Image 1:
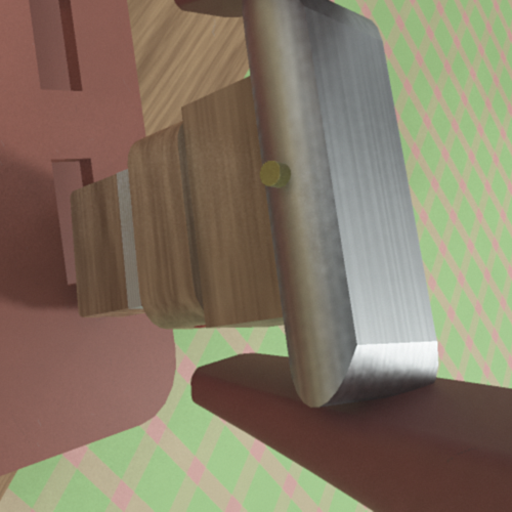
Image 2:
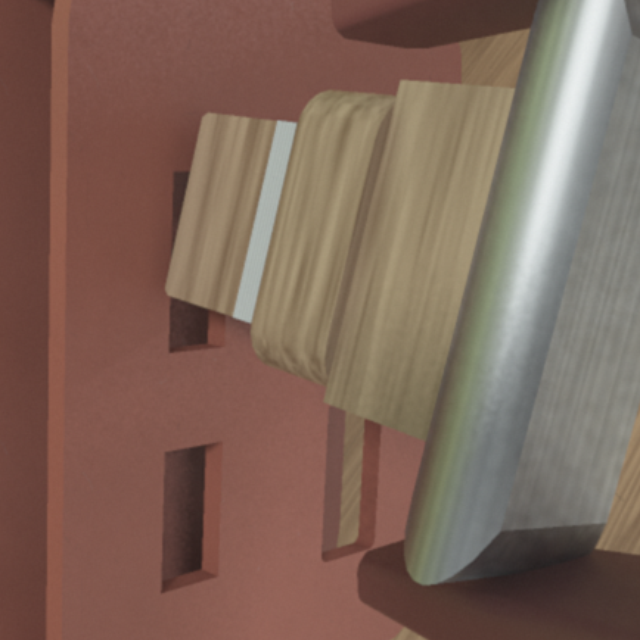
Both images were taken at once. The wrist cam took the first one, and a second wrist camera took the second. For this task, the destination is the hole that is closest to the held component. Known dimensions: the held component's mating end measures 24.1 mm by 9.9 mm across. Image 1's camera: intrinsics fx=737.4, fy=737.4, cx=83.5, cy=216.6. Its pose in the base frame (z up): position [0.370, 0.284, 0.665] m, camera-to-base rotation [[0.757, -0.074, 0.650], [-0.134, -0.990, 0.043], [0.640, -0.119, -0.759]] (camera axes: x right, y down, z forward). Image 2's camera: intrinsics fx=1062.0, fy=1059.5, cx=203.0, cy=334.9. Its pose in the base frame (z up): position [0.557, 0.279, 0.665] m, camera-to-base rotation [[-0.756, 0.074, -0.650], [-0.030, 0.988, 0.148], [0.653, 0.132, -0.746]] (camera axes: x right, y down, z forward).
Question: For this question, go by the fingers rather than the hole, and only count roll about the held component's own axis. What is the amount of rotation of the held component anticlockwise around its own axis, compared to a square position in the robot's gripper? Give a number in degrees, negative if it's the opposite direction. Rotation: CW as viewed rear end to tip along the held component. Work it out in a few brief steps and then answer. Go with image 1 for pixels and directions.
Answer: Across its tip, its midline runs from (88, 198) to (97, 314)
Square in the fingers, that would run from (81, 198) to (105, 313)
So it's rolled about 9° clockwise
So: -9
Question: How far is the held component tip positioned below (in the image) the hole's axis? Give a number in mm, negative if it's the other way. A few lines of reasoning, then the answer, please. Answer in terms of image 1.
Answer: Tip at (93, 255), hole at (79, 220)
Gap along the axis ≈ 2.1 mm
Pushed straight in, it lands at (86, 256)
Its miss has a component of 36.9 px toward the bottom of the picture
Scale that way ≈ 5.11 px/mm
Offset = 36.9 / 5.11 = 7.2 mm
So: 7.2
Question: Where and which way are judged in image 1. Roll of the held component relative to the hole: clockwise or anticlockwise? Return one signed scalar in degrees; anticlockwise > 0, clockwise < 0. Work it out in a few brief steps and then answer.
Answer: Across its tip, its midline runs from (88, 198) to (97, 314)
Matched to the hole, that would run from (81, 198) to (105, 313)
So it's rolled about 9° clockwise
So: -9
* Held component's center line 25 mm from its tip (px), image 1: (187, 228)
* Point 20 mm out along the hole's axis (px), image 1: (152, 206)
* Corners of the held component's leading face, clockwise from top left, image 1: (69, 195), (106, 200), (116, 314), (78, 314)
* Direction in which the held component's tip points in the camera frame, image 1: [-0.63, 0.22, 0.75]
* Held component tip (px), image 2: (209, 209)
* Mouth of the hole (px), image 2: (199, 262)
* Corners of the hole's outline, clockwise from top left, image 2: (173, 171), (230, 172), (224, 347), (168, 353)
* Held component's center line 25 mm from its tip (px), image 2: (349, 241)
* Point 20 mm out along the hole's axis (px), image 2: (306, 275)
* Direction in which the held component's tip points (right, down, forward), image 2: [-0.64, -0.23, 0.73]
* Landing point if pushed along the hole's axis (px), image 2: (199, 209)
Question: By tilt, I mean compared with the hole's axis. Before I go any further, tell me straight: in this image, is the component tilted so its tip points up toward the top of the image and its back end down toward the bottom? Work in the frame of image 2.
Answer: Yes
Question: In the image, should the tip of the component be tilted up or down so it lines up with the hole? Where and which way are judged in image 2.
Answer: down
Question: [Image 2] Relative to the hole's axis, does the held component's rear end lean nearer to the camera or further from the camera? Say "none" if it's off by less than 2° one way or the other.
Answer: none
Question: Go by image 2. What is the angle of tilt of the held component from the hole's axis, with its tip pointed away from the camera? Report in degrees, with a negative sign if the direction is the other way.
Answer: 0
